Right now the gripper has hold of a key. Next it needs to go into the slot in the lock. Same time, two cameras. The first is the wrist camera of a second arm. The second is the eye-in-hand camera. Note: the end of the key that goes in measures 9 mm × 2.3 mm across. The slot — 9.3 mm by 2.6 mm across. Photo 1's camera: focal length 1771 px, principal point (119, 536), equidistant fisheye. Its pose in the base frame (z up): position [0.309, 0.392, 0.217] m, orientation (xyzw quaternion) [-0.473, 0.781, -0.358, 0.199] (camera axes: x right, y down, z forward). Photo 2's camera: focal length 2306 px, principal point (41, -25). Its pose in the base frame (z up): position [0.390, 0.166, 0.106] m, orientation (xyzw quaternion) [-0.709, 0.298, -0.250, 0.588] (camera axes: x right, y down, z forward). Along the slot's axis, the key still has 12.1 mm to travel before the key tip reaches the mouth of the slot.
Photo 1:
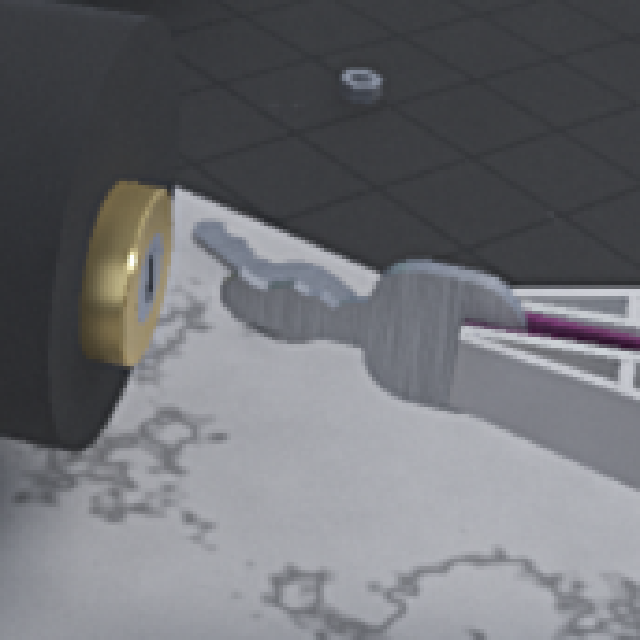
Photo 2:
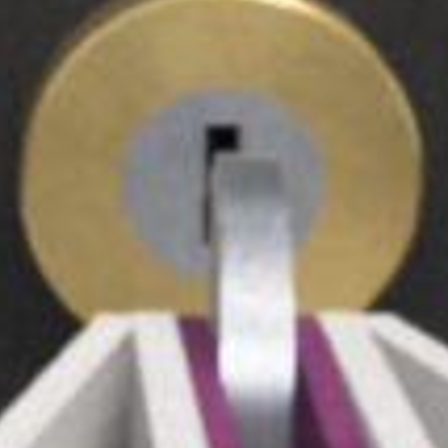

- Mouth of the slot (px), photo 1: (149, 278)
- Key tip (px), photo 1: (221, 289)
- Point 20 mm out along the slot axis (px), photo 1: (270, 301)
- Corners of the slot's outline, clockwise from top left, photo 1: (153, 250), (151, 297), (146, 306), (148, 258)
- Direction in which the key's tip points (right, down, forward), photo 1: [-0.94, -0.24, 0.26]
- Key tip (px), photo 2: (227, 219)
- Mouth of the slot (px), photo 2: (222, 184)
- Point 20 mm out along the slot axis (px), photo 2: (248, 267)
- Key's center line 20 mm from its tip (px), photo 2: (236, 308)
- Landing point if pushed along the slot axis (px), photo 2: (213, 172)
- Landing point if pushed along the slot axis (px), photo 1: (148, 275)

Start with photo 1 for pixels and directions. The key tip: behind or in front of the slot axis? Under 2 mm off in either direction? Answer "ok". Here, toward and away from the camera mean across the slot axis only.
ok

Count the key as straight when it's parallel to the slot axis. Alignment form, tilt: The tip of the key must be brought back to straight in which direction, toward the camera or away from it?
The tip must be brought back 4° toward the camera.

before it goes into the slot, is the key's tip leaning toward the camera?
no

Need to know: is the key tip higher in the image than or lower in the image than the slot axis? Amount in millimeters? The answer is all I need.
0.4 mm higher

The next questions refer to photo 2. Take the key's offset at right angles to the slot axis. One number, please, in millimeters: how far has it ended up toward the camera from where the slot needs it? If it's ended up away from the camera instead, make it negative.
+1.1 mm

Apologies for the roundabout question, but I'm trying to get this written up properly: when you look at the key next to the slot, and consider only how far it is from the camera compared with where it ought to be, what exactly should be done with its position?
Move it farther from the camera
